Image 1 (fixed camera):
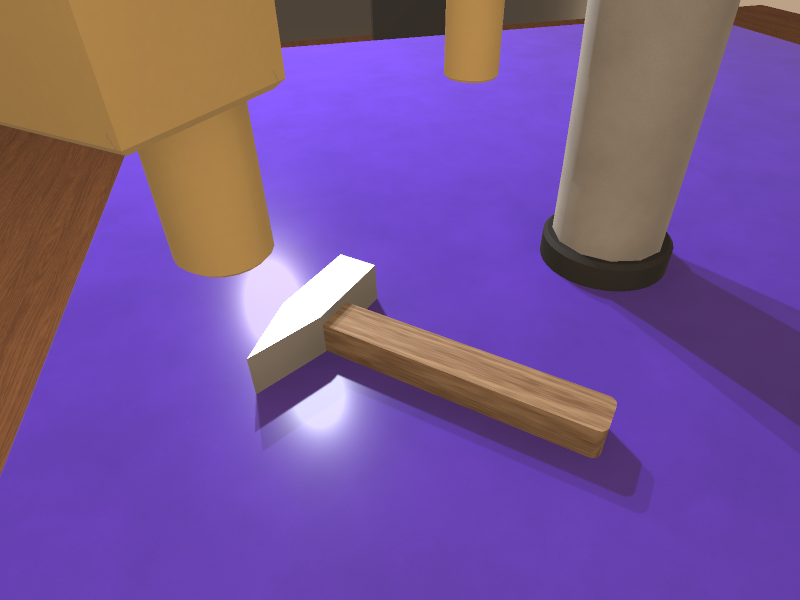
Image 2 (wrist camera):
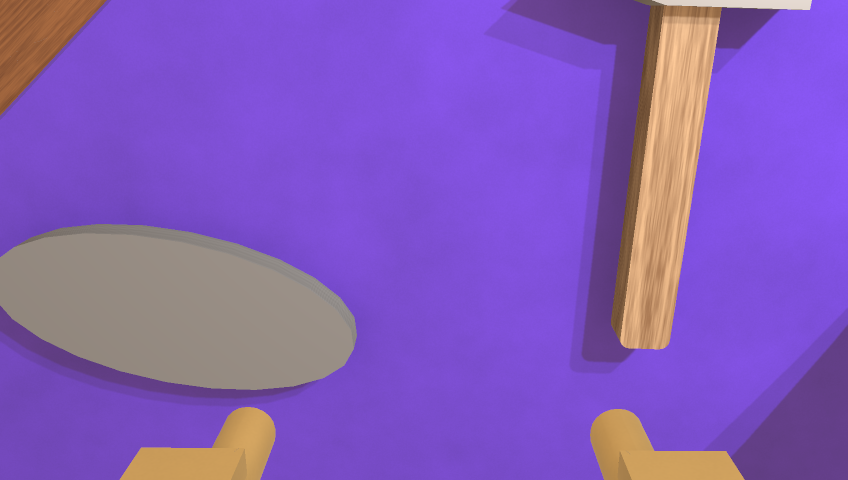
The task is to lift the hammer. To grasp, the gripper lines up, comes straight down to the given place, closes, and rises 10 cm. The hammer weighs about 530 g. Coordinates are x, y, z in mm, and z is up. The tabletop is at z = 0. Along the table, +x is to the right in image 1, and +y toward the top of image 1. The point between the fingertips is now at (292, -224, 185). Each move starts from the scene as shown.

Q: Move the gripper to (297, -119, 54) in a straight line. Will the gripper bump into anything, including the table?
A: No.

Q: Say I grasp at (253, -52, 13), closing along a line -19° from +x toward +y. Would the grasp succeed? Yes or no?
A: Yes
